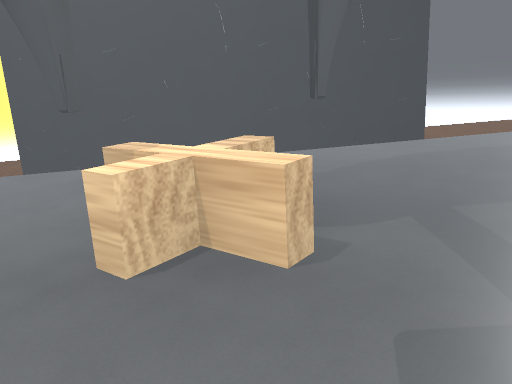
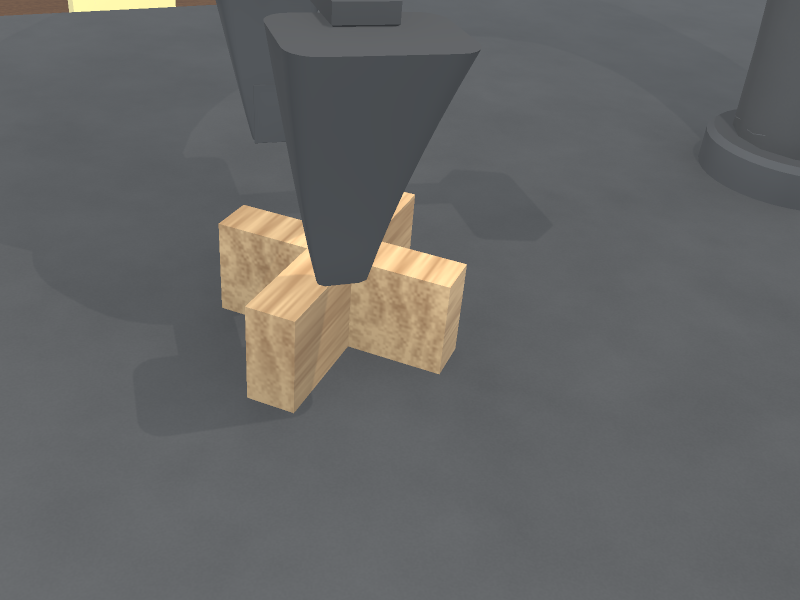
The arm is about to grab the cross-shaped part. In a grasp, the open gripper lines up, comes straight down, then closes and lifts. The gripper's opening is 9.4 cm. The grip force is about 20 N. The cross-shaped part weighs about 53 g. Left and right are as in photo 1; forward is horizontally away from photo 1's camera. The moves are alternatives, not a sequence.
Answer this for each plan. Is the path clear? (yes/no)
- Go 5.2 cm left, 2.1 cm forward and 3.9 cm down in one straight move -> no
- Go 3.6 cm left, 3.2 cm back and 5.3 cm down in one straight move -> no
